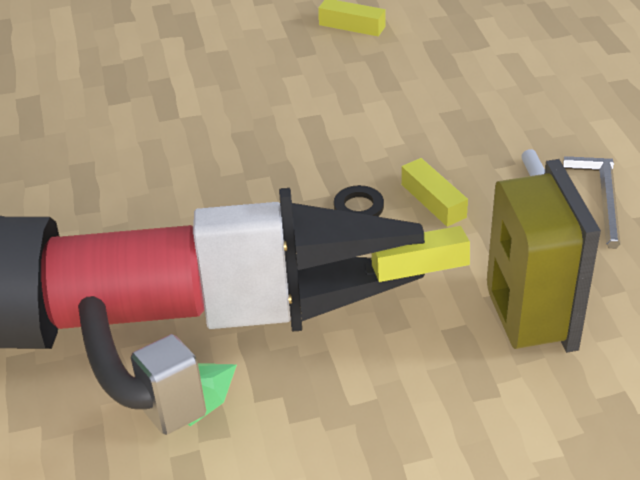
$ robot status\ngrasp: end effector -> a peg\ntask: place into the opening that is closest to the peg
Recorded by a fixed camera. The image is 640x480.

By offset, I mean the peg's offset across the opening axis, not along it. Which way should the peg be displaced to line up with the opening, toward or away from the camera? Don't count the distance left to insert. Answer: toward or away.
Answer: toward

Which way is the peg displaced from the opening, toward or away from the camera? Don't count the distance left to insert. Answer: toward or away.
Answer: away

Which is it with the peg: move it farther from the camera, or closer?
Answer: Move it closer to the camera, 4.6 mm.
